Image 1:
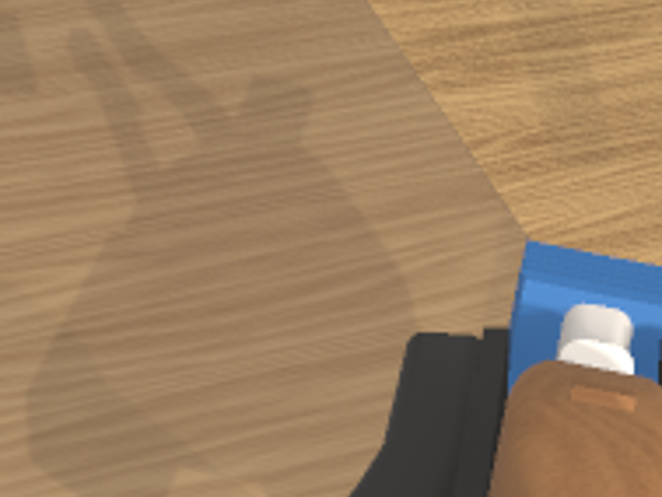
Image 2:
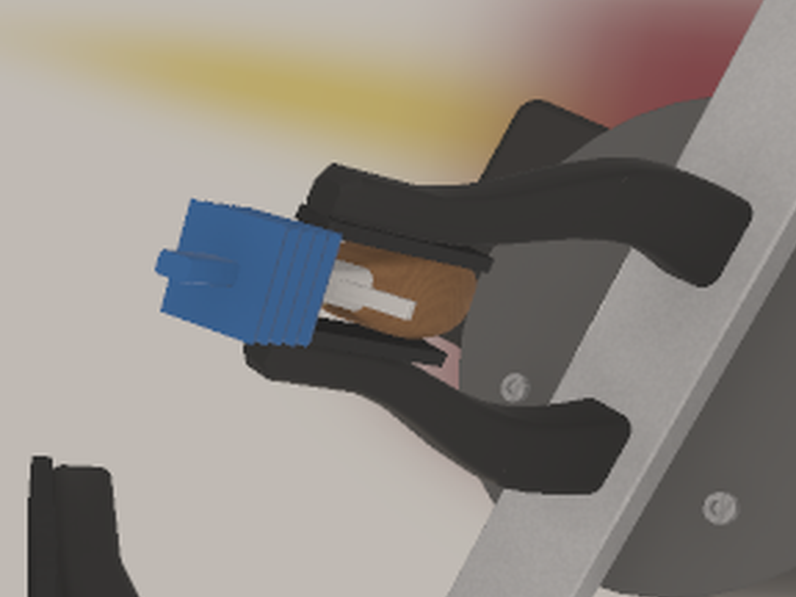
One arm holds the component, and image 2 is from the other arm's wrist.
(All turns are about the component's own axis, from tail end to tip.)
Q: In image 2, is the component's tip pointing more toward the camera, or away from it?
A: Toward

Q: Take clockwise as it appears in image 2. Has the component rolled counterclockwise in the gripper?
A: Yes

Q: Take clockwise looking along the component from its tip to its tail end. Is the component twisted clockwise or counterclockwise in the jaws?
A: Counterclockwise
